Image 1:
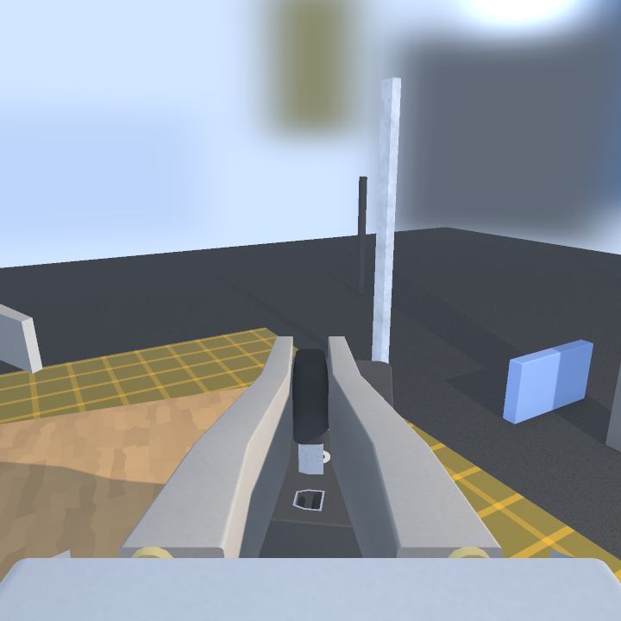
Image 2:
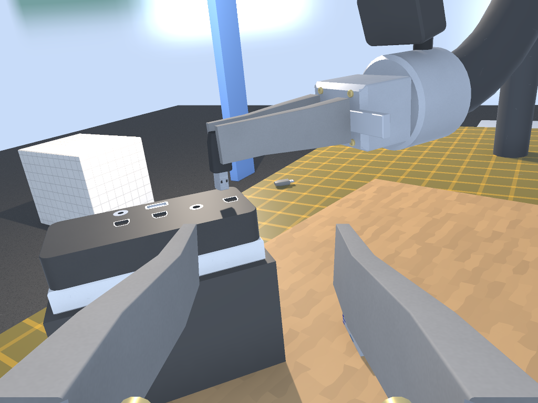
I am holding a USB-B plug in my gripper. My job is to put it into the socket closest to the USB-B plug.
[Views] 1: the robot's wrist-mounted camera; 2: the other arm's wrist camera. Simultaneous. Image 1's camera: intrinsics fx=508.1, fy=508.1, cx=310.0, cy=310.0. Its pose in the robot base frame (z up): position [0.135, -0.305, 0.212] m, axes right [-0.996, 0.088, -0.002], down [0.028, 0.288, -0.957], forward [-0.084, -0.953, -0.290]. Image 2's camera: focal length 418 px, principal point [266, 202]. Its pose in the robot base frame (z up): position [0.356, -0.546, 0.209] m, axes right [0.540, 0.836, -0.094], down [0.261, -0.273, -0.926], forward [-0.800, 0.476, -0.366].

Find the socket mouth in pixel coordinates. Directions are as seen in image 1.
[308, 499]
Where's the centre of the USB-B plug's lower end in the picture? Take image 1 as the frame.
[311, 466]
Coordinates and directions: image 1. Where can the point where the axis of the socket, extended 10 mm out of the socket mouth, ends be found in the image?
[308, 470]
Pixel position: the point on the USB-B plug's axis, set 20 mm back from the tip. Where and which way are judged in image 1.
[310, 408]
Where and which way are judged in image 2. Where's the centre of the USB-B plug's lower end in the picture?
[222, 188]
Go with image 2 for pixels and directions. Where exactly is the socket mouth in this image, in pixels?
[230, 199]
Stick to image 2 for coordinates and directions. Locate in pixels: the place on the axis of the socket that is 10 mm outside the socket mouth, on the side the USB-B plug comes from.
[229, 185]
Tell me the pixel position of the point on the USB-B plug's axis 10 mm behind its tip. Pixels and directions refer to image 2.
[221, 173]
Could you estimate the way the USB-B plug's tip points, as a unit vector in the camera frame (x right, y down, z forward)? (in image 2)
[0.05, 0.94, 0.35]
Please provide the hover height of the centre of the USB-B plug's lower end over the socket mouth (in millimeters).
8.6 mm
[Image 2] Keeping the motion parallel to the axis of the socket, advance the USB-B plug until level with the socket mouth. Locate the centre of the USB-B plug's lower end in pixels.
[224, 200]
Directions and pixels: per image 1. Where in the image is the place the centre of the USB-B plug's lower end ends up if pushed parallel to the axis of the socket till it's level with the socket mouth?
[311, 490]
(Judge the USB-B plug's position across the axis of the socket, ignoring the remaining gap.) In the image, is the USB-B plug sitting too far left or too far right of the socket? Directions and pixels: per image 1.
Right
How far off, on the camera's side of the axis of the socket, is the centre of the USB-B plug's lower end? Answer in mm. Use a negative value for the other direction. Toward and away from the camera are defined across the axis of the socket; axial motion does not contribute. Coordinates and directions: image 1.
-4.2
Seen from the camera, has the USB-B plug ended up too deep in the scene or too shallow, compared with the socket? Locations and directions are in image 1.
Too deep
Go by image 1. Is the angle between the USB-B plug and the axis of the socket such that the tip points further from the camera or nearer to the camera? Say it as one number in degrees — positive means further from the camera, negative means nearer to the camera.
+3
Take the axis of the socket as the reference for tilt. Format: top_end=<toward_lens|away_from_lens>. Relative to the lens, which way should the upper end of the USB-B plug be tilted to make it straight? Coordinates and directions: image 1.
top_end=away_from_lens
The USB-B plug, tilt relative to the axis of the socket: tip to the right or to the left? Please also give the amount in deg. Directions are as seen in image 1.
0°
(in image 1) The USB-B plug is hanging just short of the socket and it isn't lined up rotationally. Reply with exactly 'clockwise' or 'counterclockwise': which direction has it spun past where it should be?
counterclockwise
